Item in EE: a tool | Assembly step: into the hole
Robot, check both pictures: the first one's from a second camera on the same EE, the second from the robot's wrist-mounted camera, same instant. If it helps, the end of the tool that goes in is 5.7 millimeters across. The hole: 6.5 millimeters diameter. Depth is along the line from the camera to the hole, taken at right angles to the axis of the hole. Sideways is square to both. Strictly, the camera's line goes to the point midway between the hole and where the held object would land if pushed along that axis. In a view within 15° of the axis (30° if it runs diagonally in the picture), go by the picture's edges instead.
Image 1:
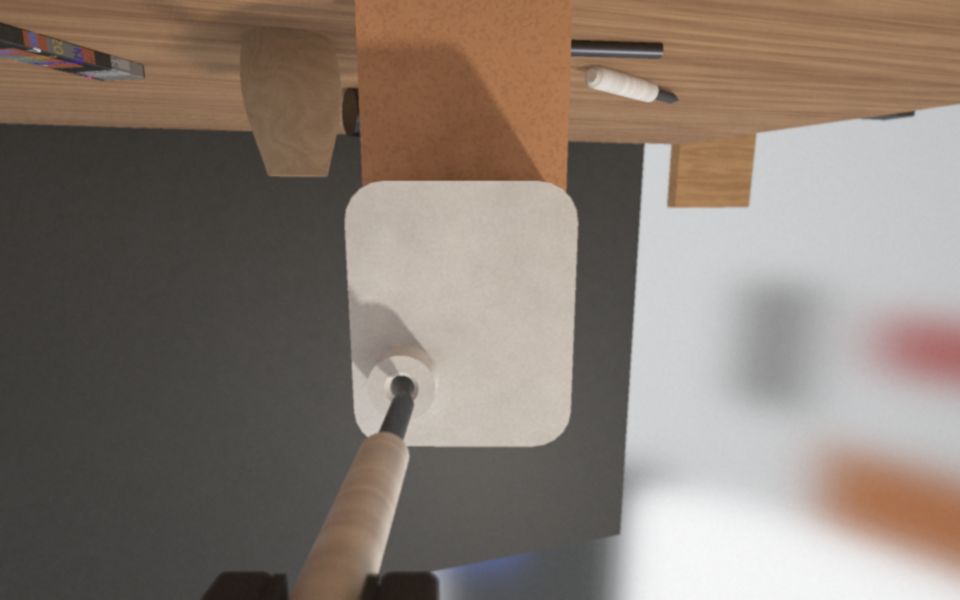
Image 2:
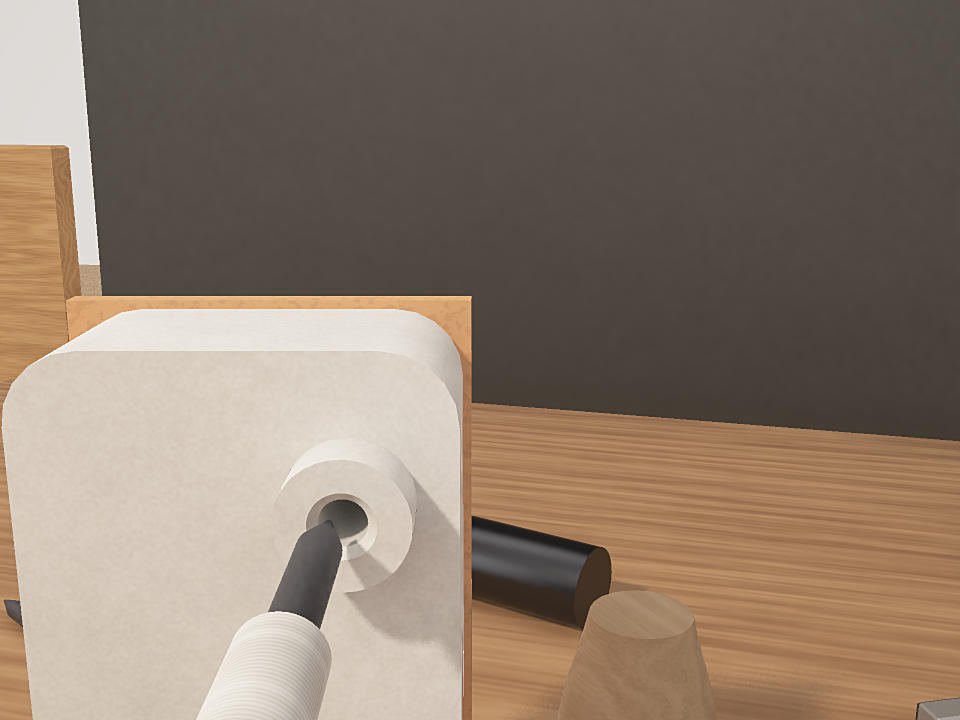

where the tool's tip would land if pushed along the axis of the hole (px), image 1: (407, 391)
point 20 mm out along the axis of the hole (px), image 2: (318, 598)
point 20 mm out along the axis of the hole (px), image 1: (388, 421)
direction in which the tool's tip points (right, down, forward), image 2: [0.00, -0.23, 0.97]
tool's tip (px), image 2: (328, 522)
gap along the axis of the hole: 0 mm
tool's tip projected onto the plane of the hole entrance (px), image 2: (328, 522)
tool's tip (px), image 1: (407, 391)
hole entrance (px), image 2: (341, 527)
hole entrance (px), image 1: (401, 388)
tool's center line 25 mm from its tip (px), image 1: (391, 434)
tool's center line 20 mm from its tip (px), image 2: (303, 593)
